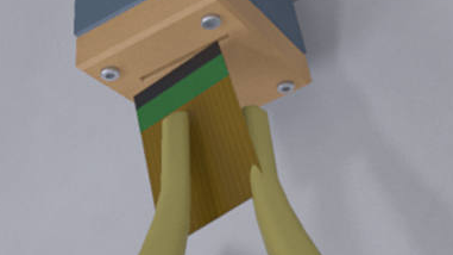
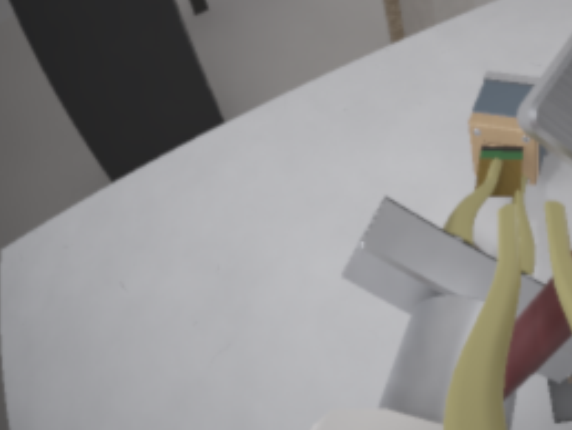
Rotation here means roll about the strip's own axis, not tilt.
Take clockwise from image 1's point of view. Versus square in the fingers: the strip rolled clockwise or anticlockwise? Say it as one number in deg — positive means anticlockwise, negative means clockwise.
31.8
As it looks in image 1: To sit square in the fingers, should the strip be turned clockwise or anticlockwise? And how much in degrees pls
31.8° clockwise
